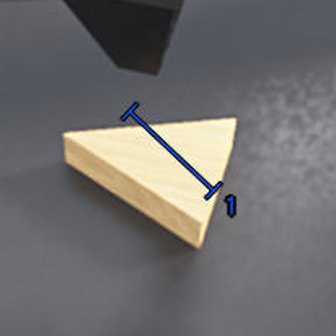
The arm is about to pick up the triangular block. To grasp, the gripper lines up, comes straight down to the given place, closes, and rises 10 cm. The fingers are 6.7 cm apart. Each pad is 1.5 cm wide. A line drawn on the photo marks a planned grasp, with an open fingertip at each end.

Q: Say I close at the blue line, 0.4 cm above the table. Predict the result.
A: A finger hits the triangular block on the way in.
